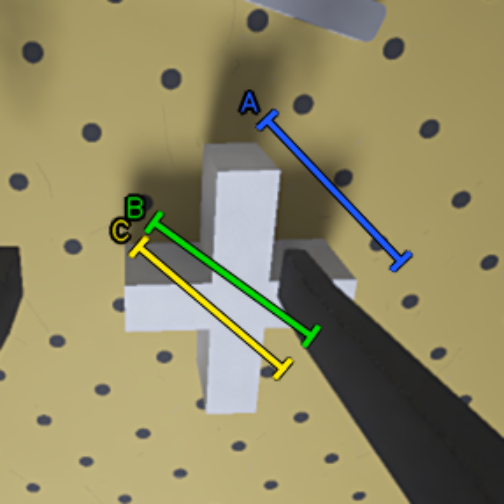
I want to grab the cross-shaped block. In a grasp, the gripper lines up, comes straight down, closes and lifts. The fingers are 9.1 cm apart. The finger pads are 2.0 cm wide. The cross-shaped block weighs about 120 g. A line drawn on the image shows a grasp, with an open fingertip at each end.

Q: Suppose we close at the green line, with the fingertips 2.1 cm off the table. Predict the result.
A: It's held firmly, and lifts cleanly.
